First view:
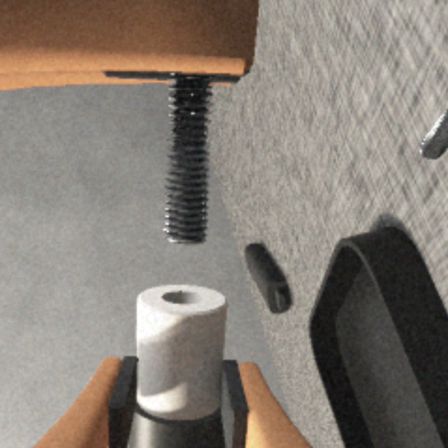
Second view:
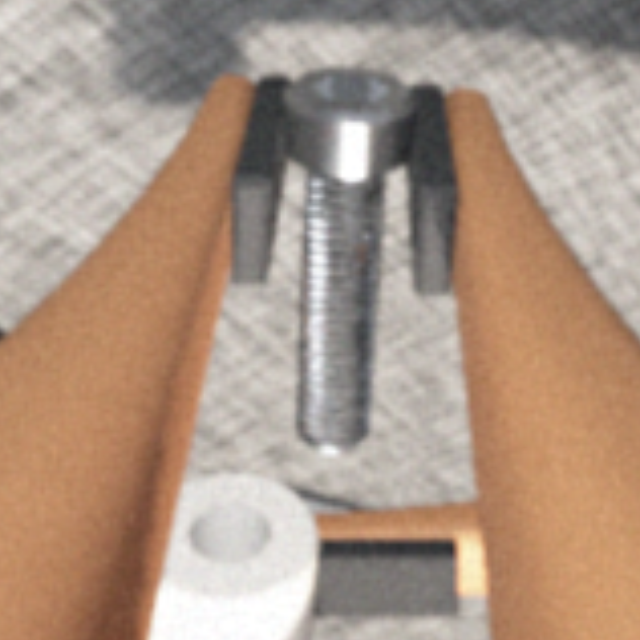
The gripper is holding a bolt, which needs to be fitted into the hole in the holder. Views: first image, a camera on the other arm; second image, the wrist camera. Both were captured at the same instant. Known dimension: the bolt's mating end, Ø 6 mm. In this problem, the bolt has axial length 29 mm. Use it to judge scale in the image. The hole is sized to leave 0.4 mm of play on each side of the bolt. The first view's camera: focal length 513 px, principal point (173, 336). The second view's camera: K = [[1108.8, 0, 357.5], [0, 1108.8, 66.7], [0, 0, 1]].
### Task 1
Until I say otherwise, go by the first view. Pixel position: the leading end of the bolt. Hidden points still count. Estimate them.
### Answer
(185, 240)
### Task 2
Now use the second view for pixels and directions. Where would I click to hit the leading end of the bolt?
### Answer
(332, 429)
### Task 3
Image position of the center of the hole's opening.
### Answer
(230, 531)
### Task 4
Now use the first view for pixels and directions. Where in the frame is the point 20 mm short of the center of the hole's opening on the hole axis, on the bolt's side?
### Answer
(187, 164)
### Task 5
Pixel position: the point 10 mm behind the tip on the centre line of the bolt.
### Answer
(188, 162)
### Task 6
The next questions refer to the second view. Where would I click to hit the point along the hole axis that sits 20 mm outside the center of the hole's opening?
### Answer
(233, 325)
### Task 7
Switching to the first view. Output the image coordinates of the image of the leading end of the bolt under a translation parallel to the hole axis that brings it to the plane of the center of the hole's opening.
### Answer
(182, 314)
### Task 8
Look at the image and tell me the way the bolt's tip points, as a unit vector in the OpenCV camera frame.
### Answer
[-0.03, 0.92, 0.38]
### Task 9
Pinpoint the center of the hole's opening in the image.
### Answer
(182, 297)
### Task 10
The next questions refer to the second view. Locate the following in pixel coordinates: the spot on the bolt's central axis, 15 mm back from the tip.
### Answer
(341, 263)
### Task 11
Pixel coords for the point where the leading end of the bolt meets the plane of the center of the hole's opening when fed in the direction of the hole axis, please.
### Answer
(327, 536)
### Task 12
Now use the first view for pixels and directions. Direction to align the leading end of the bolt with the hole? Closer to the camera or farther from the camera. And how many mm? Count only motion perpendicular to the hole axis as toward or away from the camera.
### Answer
7.9 mm farther
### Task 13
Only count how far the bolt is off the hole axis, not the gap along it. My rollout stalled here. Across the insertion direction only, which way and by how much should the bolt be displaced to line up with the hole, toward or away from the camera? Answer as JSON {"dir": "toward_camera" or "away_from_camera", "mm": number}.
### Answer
{"dir": "away_from_camera", "mm": 7.9}
